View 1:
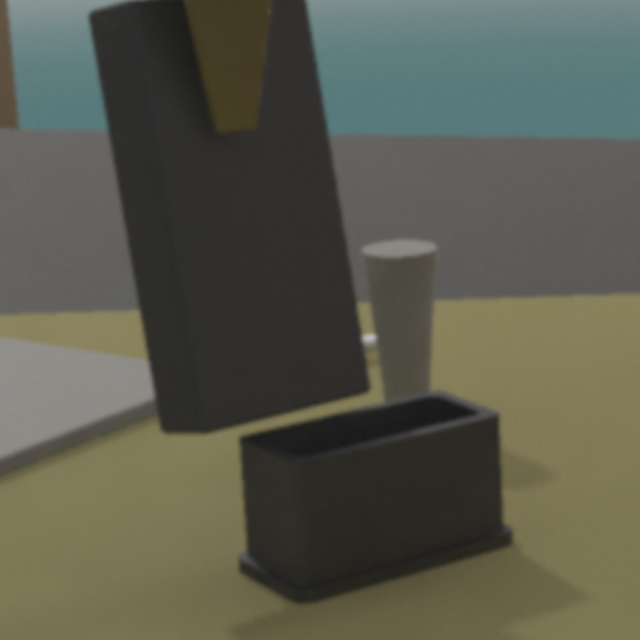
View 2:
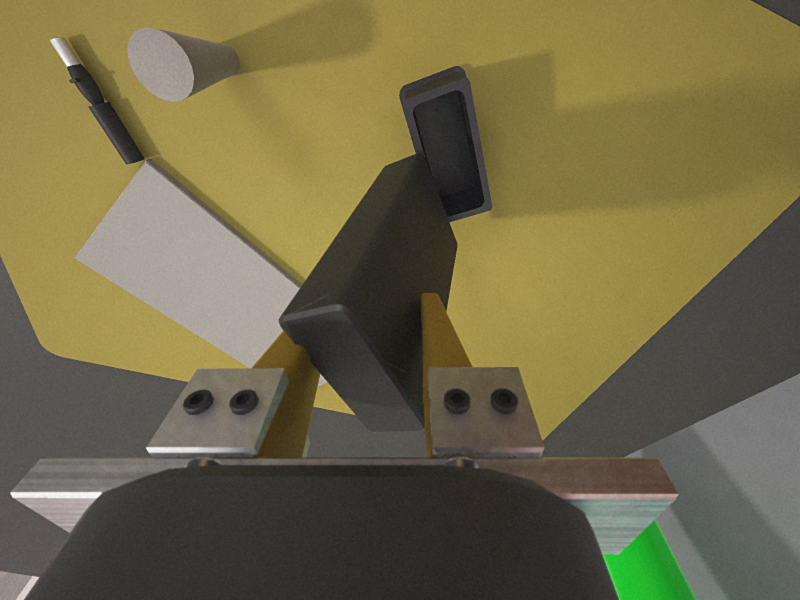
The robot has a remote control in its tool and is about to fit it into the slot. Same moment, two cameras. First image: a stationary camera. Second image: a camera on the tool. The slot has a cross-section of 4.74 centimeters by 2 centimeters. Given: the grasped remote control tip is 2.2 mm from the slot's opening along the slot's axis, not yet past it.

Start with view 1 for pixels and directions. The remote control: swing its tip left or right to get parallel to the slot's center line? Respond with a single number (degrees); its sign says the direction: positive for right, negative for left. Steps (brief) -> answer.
Tip at (268, 413)
50 mm back along its center line: (230, 190)
If it were straight, that would be at (253, 191)
The difference has a component of 24.3 px left
At about 4.62 px/mm, that's 24.3 / 4.62 = 5.3 mm
Its back end leans asin(5.3 / 50) = 6° that way, so its tip points right
Answer: -6
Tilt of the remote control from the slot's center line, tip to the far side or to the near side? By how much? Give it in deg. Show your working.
If it were straight, the remote control would be seen about 73° from end-on
It's seen about 83° from end-on
Its back end leans 83 - 73 = 10° to the far side, so its tip points to the near side
Answer: near side, 10°
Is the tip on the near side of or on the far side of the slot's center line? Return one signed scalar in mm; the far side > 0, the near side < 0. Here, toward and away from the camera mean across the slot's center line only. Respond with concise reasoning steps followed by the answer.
View 1: tip at (268, 413), slot at (370, 425)
View 2: tip at (422, 209), slot at (451, 160)
Let g be the gap along the axis, d the offset away from view 1's camera, and s the offset to the right in view 1
s ≈ -22.2 mm
In view 1 it looks 4.0 mm out along the axis: 0.95 g + 0.3 d + 0.01 s = 4.0
In view 2 it looks -18.5 mm across the axis (right is positive): -0.82 d + 0.58 s = -18.5
Solving: g = 2.3 mm, d = 6.9 mm
Answer: 6.9
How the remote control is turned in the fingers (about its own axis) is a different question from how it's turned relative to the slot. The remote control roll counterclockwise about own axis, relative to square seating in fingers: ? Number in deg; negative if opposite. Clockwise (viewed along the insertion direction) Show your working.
Across its tip, its midline runs from (182, 434) to (349, 392)
Square in the fingers, that would run from (168, 432) to (365, 394)
So it's rolled about 23° counterclockwise
Answer: 23
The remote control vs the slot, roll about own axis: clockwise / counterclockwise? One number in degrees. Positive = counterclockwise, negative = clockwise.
6
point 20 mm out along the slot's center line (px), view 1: (365, 337)
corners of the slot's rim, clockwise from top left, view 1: (253, 437), (435, 394), (485, 413), (300, 458)
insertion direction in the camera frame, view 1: [0.04, 0.97, 0.24]
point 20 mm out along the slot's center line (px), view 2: (456, 175)
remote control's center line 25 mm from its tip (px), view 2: (411, 238)
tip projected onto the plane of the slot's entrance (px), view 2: (422, 207)
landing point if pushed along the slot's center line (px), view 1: (268, 422)
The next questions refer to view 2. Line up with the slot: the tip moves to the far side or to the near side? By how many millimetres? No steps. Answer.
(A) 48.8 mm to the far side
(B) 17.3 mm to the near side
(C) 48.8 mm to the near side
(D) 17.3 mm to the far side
B
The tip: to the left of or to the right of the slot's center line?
left
